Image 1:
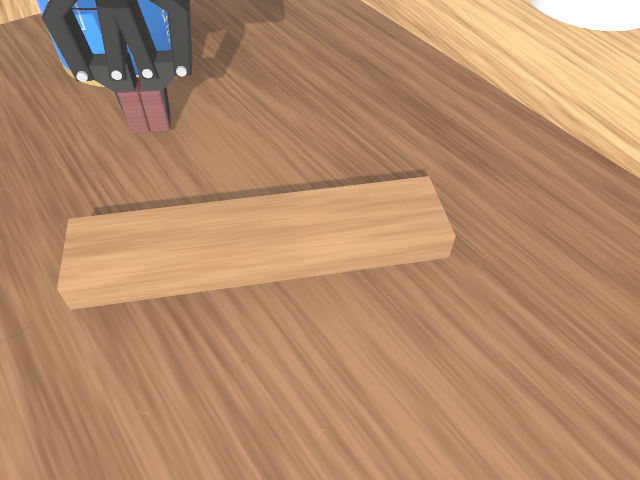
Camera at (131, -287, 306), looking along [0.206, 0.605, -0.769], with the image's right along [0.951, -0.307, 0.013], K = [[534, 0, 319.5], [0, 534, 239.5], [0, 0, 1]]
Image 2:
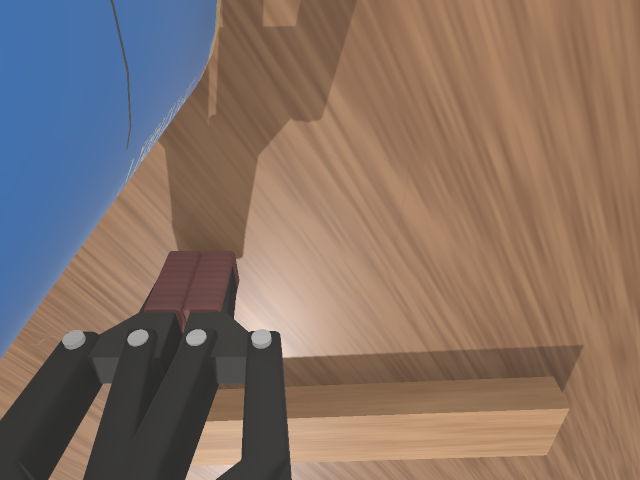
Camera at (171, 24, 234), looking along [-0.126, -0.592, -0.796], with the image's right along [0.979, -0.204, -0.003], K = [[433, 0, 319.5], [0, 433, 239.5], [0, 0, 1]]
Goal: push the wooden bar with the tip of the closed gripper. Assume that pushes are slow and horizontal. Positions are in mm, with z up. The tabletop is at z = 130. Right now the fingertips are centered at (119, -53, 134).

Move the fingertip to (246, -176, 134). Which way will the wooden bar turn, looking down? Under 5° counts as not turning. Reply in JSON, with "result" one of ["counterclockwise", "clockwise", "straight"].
{"result": "clockwise"}

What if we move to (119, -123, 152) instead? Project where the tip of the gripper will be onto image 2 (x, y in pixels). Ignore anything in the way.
(263, 439)
